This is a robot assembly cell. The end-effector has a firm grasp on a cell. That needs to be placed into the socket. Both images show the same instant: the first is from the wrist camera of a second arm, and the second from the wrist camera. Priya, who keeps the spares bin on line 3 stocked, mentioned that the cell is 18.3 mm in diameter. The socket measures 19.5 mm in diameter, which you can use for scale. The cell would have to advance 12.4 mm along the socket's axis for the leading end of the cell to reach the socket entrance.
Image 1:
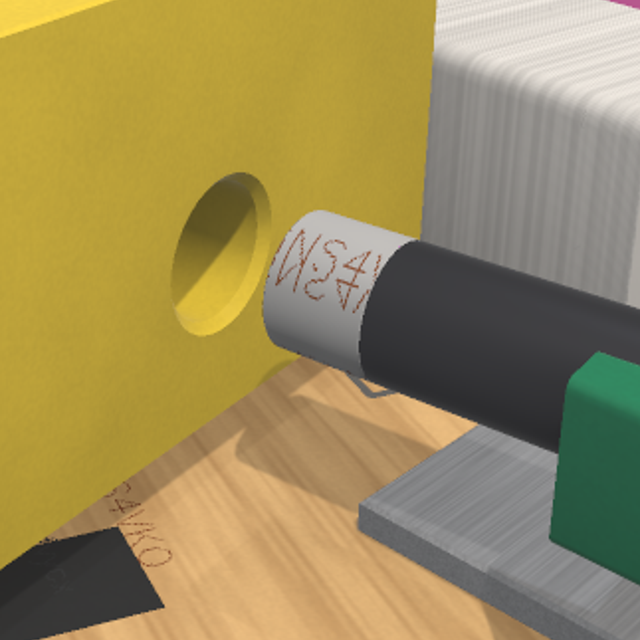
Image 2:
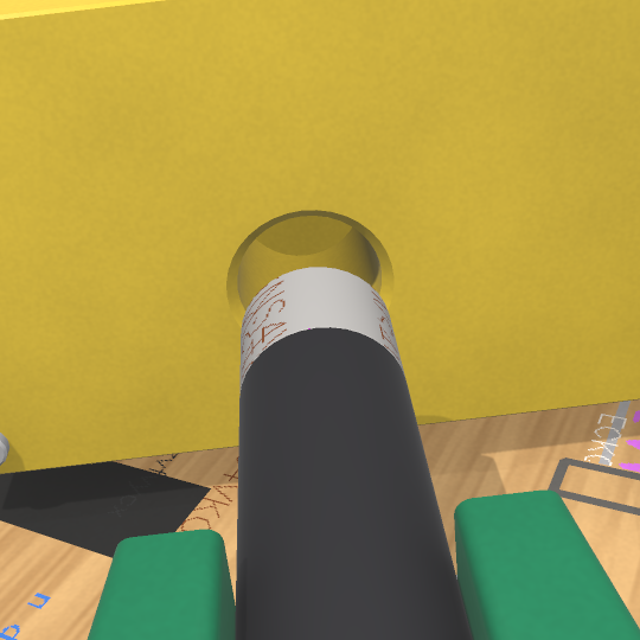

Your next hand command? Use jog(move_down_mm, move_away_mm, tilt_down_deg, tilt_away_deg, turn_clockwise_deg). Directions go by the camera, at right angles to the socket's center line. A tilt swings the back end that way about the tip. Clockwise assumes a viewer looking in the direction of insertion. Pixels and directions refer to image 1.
jog(0.4, 0.2, 0, 0, 0)
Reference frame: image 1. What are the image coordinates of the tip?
(301, 278)
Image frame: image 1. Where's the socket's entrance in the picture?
(223, 254)
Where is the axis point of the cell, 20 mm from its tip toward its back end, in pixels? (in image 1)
(441, 327)
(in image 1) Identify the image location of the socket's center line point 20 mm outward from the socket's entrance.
(352, 299)
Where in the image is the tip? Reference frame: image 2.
(316, 332)
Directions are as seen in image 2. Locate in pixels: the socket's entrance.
(310, 286)
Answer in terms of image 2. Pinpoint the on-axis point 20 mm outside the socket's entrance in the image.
(320, 369)
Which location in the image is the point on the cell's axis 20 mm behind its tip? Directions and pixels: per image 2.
(327, 433)
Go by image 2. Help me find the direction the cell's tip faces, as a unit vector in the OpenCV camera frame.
[-0.04, -0.41, 0.91]
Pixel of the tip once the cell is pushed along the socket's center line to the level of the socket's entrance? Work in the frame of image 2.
(310, 284)
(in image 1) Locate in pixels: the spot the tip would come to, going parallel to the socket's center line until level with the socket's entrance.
(223, 251)
